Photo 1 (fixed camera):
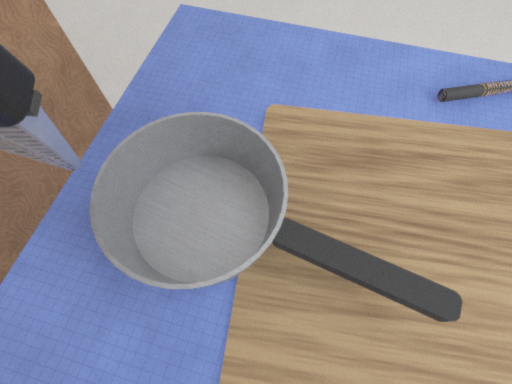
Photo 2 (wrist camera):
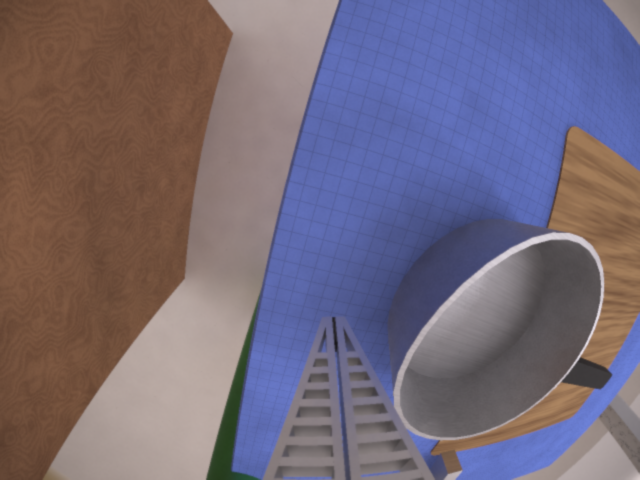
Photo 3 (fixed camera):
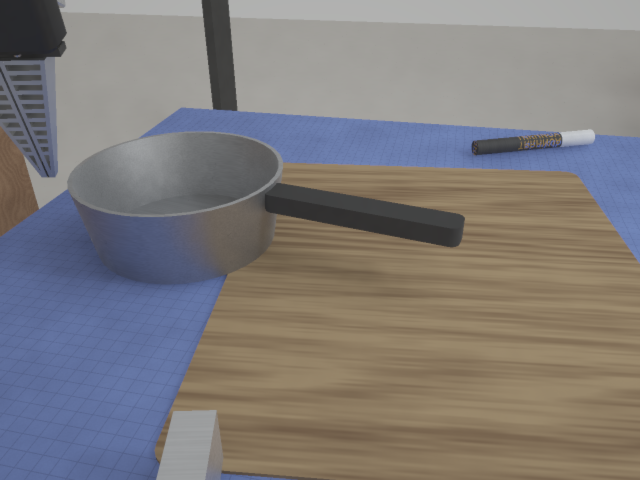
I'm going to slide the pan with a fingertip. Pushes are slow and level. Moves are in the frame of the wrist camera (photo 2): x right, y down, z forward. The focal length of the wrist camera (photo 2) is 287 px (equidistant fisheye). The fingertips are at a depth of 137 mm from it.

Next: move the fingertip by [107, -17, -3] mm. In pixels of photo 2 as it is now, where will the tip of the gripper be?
[520, 280]

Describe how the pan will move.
It slides, and turns clockwise by about 30° (seen from above).

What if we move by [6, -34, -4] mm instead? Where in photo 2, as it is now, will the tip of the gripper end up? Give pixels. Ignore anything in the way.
[347, 253]

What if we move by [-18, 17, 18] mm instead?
[299, 340]

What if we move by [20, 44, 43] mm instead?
[359, 364]

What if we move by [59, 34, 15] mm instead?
[430, 363]
